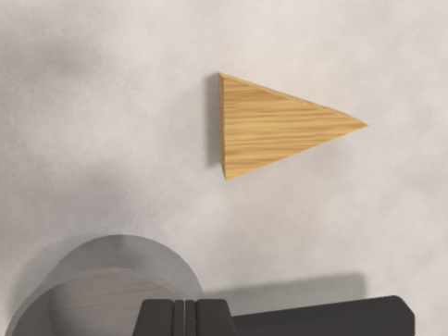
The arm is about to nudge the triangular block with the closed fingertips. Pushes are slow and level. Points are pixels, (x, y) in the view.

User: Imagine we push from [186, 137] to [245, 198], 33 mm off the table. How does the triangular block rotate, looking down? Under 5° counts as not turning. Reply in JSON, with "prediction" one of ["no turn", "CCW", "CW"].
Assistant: {"prediction": "CCW"}
